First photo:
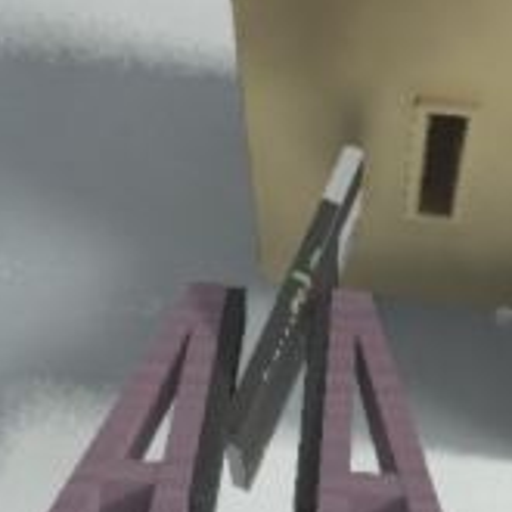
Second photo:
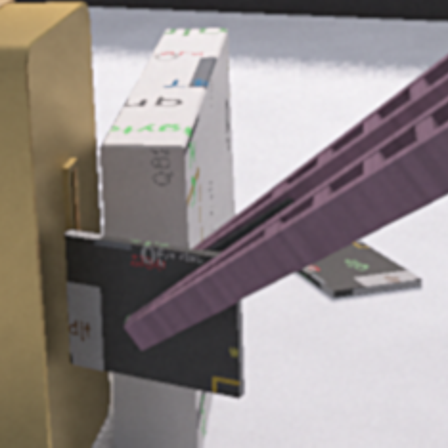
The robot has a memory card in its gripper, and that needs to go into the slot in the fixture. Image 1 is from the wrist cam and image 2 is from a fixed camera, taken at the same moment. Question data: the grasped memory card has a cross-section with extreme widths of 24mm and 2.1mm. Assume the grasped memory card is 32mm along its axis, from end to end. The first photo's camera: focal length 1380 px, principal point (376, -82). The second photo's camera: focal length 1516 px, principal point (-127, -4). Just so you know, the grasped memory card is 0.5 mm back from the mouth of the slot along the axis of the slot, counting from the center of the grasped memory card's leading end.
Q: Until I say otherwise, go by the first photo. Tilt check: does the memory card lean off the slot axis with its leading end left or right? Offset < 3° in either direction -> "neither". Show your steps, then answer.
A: Leading end at (352, 192)
30 mm back along its center line: (243, 443)
If it were straight, that would be at (320, 463)
The difference has a component of 79.1 px left
At about 9.71 px/mm, that's 79.1 / 9.71 = 8.1 mm
Its back end leans asin(8.1 / 30) = 16° that way, so its leading end points right
Answer: Right
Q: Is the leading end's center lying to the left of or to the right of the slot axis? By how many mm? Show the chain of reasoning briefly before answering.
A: Leading end at (352, 192), slot at (440, 169)
Gap along the axis ≈ 0.5 mm
Pushed straight in, it lands at (353, 188)
Its miss has a component of 84.8 px left
Scale that way ≈ 8.86 px/mm
Offset = 84.8 / 8.86 = 9.6 mm
Answer: Left, 9.6 mm
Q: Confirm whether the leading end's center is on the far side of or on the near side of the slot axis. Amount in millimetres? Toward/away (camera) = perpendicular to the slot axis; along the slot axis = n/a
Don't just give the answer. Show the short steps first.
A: The first photo: leading end at (352, 192), slot at (440, 169)
The second photo: leading end at (69, 297), slot at (77, 239)
Let g be the gap along the axis, d the offset away from the first photo's camera, and s the offset to the right in the first photo
s ≈ -9.6 mm
In the first photo it looks 3.5 mm out along the axis: 0.9 g + 0.43 d + 0.01 s = 3.5
In the second photo it looks 10.2 mm across the axis (down is positive): 0.95 d - 0.32 s = 10.2
Solving: g = 0.4 mm, d = 7.5 mm
Answer: Far side, 7.5 mm
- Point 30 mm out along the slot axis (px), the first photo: (417, 449)
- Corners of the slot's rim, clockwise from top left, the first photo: (430, 114), (466, 117), (449, 217), (418, 214)
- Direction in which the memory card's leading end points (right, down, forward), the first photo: [0.37, -0.75, 0.54]
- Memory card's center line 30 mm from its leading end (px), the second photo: (229, 325)
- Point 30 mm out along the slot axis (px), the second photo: (245, 247)
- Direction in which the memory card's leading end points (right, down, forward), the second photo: [-0.80, -0.04, 0.60]
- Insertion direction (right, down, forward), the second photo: [-0.93, 0.01, 0.37]
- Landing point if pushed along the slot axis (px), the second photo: (67, 297)
